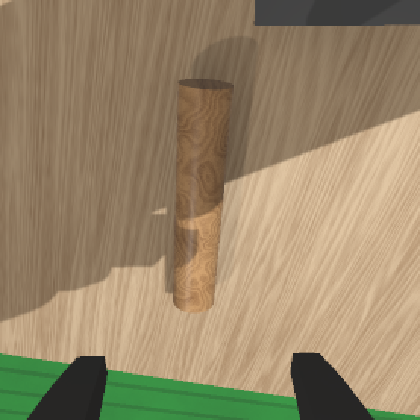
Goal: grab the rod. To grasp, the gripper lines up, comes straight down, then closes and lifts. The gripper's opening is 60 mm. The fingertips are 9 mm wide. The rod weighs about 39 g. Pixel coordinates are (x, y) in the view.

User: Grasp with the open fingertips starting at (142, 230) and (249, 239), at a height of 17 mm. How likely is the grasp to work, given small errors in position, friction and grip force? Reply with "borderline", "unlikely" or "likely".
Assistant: borderline
